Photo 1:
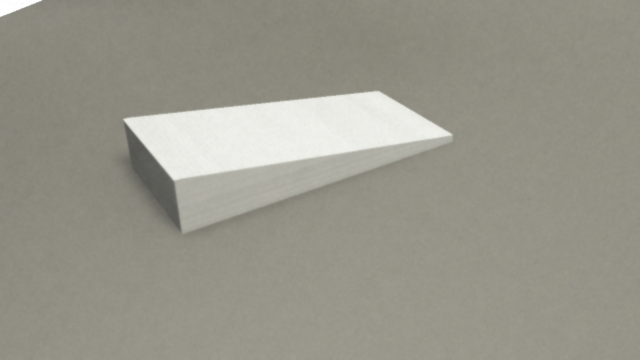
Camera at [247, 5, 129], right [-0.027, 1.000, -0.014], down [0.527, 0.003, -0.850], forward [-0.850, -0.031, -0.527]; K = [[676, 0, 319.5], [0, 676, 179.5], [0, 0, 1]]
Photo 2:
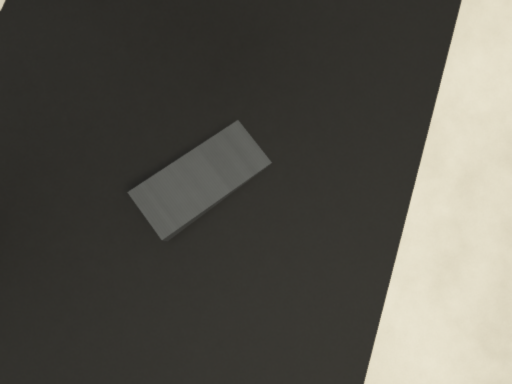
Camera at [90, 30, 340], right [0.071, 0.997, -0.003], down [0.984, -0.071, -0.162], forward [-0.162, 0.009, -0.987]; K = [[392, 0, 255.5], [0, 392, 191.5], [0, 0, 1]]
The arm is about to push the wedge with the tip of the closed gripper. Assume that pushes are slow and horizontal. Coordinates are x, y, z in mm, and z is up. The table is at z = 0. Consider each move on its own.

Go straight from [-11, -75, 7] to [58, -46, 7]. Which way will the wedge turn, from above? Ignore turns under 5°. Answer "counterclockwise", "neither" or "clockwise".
counterclockwise

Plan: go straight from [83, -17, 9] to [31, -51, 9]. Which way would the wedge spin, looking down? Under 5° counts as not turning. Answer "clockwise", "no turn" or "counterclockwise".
clockwise

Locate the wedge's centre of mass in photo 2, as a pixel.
[189, 187]
